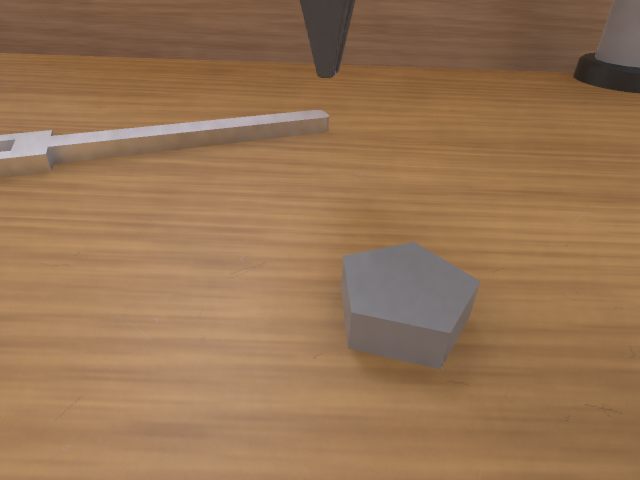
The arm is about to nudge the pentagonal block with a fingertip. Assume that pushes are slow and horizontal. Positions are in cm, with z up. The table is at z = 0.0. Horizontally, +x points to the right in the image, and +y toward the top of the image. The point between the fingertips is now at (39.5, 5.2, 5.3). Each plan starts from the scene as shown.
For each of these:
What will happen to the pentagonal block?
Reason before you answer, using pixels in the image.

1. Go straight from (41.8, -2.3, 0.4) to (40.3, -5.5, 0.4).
Center of mass: (403, 299)
Path: (384, 248) to (350, 302)
Looking along the push, its line passes 1.6 cm right of the center of mass.
Pushing on the right turns it counterclockwise.
Answer: It slides, and turns counterclockwise by about 35° (seen from above).

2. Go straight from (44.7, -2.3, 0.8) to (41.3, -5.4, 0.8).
Center of mass: (403, 299)
Path: (459, 243) to (380, 292)
Looking along the push, its line passes 0.7 cm right of the center of mass.
Pushing on the right turns it counterclockwise.
Answer: It slides, and turns counterclockwise by about 40° (seen from above).

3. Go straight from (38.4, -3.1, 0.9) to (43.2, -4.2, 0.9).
Center of mass: (403, 299)
Path: (298, 248) to (430, 268)
Looking along the push, its line passes 1.7 cm left of the center of mass.
Pushing on the left turns it clockwise.
Answer: It slides, and turns clockwise by about 25° (seen from above).

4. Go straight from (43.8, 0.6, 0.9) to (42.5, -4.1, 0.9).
Center of mass: (403, 299)
Path: (421, 205) to (410, 268)
The line of the push goes through the center of mass.
That leaves almost no lever to turn it.
Answer: It slides along with almost no turn.

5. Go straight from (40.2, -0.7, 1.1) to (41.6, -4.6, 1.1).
Center of mass: (403, 299)
Path: (343, 214) to (388, 271)
The line of the push goes through the center of mass.
That leaves almost no lever to turn it.
Answer: It slides along with almost no turn.
